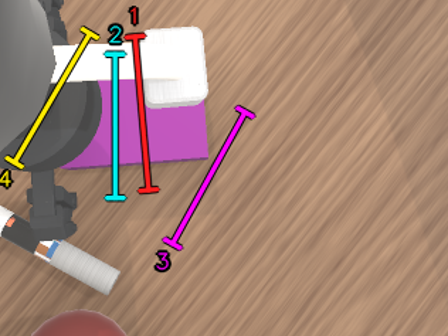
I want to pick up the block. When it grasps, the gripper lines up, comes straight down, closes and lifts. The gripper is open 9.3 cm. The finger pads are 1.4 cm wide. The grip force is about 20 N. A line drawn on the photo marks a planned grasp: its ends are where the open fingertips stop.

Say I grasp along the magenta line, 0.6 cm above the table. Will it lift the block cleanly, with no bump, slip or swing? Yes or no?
No
